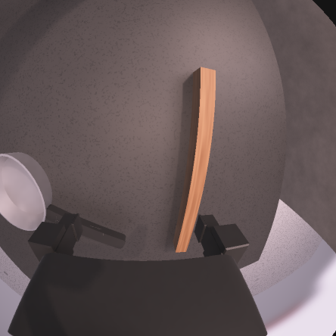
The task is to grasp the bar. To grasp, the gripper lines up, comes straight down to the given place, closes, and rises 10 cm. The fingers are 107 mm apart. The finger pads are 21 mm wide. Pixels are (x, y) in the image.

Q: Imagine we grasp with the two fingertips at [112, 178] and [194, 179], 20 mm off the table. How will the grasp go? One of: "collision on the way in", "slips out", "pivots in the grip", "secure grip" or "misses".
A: collision on the way in
